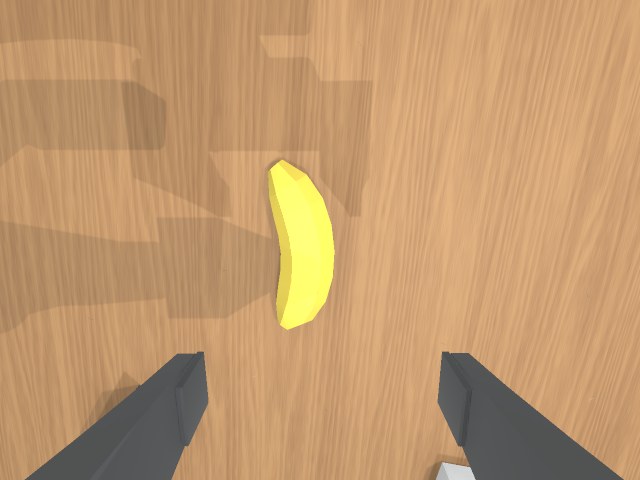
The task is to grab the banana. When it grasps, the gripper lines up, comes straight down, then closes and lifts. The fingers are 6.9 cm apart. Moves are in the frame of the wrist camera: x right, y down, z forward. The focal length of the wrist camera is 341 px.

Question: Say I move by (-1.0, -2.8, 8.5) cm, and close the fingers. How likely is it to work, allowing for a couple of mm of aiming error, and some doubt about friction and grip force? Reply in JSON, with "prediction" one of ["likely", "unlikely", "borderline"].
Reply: {"prediction": "unlikely"}
